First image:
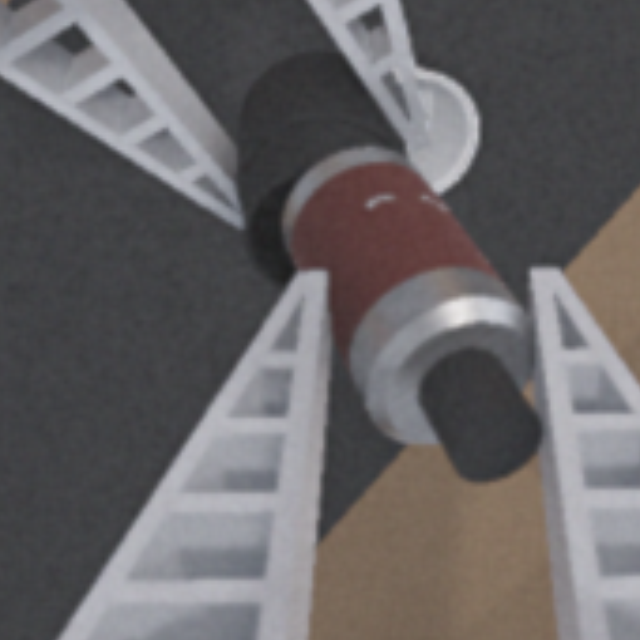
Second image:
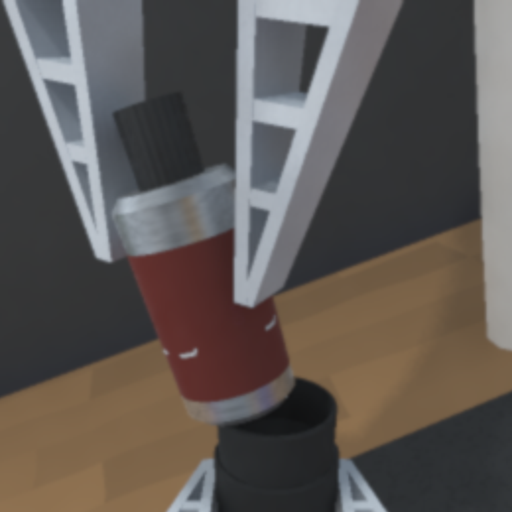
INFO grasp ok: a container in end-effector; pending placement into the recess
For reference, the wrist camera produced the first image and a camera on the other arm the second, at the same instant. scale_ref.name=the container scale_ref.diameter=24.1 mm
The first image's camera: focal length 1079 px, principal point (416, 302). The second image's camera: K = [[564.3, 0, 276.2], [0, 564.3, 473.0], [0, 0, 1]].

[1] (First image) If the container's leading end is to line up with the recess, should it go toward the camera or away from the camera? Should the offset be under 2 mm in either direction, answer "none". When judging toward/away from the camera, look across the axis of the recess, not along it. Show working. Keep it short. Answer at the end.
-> The first image: leading end at (353, 209), recess at (326, 235)
The second image: leading end at (243, 401), recess at (276, 403)
Let g be the gap along the axis, d the offset away from the first image's camera, and s the offset to the right in the first image
s ≈ 4.6 mm
In the first image it looks -3.9 mm out along the axis: 0.59 g + 0.81 d - 0.02 s = -3.9
In the second image it looks 0.4 mm out along the axis: 0.85 g + 0.46 d + 0.25 s = 0.4
Solving: g = 2.7 mm, d = -6.7 mm
Answer: Away
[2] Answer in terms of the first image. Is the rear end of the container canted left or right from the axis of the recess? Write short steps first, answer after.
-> Leading end at (353, 209)
50 mm back along its center line: (478, 413)
If it were straight, that would be at (372, 441)
The difference has a component of 107.6 px right
At about 8.08 px/mm, that's 107.6 / 8.08 = 13.3 mm
Its rear end leans asin(13.3 / 50) = 15° that way, so its leading end points left
Answer: Right
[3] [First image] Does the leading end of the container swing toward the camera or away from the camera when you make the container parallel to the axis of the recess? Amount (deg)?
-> Toward, 2°
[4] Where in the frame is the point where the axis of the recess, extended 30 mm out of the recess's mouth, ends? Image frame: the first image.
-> (332, 359)
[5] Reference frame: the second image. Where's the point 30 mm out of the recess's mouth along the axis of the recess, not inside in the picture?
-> (276, 270)
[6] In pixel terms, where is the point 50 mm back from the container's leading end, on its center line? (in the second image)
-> (160, 144)
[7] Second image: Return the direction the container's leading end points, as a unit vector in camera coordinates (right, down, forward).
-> [0.25, 0.81, 0.53]
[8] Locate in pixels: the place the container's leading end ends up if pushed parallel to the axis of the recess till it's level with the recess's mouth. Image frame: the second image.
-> (243, 412)
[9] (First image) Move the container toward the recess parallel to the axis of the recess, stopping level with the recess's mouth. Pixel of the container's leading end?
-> (352, 199)
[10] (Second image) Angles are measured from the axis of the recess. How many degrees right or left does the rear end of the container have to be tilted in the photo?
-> 14° right.
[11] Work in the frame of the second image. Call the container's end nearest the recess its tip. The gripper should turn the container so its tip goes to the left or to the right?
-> So the tip goes to the left.
